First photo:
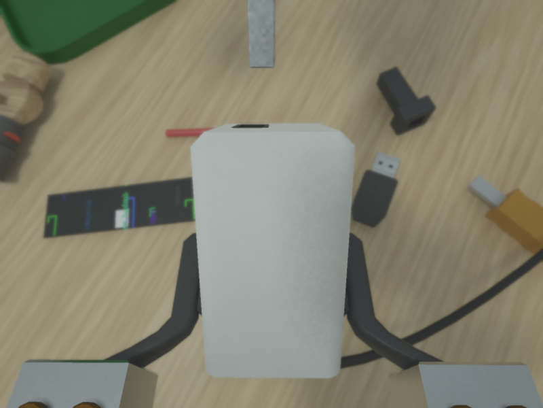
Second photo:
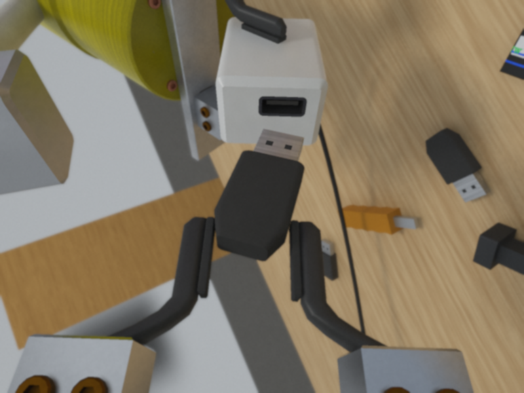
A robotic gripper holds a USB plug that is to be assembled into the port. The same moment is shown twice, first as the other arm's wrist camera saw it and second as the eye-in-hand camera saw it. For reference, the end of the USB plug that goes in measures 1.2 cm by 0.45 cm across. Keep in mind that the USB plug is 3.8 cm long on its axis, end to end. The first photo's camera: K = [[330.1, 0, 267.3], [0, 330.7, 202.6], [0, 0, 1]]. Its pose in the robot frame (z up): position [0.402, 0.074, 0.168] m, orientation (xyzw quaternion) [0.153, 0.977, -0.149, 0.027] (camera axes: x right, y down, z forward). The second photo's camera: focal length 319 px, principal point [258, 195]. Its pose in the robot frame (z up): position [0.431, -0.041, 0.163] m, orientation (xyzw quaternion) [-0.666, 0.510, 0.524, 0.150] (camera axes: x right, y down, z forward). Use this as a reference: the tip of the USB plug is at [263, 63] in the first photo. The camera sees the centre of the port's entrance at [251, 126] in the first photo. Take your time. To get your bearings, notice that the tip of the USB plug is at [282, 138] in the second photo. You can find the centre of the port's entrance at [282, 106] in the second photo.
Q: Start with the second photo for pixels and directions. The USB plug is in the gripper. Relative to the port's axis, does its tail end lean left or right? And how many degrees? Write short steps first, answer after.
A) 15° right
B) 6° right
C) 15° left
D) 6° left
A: Leading end at [282, 138]
30 mm back along its center line: [252, 219]
If it were straight, that would be at [286, 224]
The difference has a component of 33.7 px left
At about 4.37 px/mm, that's 33.7 / 4.37 = 7.7 mm
Its tail end leans asin(7.7 / 30) = 15° that way, so its leading end points right
Final answer: C
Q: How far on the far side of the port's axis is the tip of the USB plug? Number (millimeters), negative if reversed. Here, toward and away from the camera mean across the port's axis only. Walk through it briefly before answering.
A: The second photo: leading end at [282, 138], port at [282, 106]
The first photo: leading end at [263, 63], port at [251, 126]
Let g be the gap along the axis, d the offset away from the second photo's camera, and s the offset to the right in the second photo
s ≈ -0.2 mm
In the second photo it looks 8.8 mm out along the axis: 0.57 g + 0.82 d = 8.8
In the first photo it looks 11.9 mm out along the axis: 1.0 g + 0.05 s = 11.9
Solving: g = 11.9 mm, d = 2.5 mm
Final answer: 2.5
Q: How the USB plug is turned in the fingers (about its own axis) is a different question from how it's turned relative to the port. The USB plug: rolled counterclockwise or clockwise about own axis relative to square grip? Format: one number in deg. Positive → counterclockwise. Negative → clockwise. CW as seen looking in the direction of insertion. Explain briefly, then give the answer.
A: Across its leading end, its midline runs from [262, 134] to [303, 142]
Square in the fingers, that would run from [262, 134] to [303, 143]
So it's rolled about 0°
Final answer: 0
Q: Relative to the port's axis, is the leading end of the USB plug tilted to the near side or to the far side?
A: Far side
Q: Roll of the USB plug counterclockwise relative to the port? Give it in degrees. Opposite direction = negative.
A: -1
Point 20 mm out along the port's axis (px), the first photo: [249, 16]
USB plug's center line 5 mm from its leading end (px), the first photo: [262, 34]
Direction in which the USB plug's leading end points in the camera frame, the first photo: [0.01, 0.86, 0.51]
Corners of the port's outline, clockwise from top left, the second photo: [261, 98], [303, 100], [301, 114], [261, 113]
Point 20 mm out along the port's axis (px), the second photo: [284, 151]
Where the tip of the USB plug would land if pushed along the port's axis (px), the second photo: [281, 113]
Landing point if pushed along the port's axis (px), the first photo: [263, 125]
